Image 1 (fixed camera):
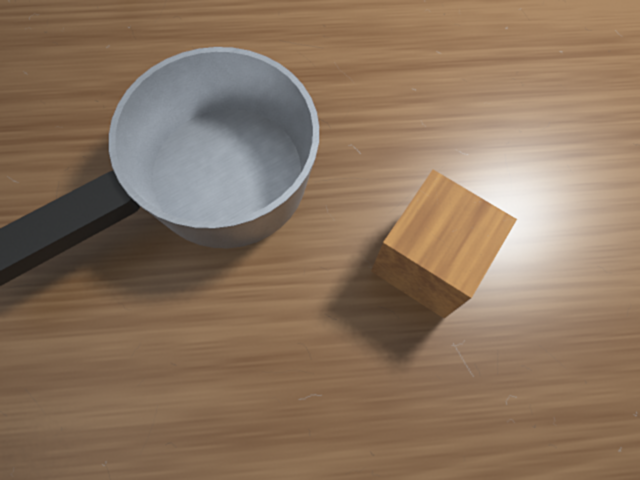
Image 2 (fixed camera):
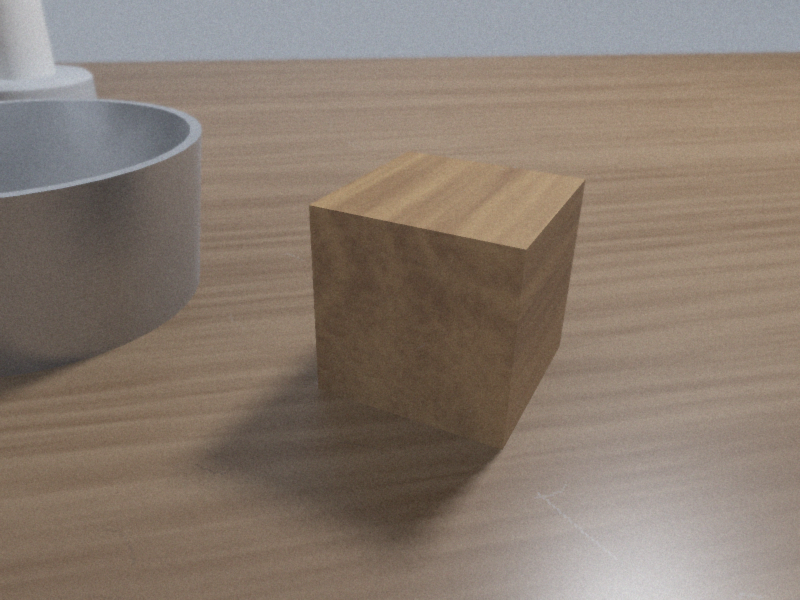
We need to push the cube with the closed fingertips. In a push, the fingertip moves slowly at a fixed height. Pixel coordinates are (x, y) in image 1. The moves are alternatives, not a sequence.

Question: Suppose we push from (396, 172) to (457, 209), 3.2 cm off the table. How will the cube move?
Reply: It slides, and turns clockwise by about 30° (seen from above).

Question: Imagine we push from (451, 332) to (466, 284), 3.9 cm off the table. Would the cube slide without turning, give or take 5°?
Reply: No

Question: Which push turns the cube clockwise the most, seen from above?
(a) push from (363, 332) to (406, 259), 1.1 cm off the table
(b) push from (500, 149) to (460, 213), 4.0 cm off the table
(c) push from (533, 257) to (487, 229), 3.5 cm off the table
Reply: (a)
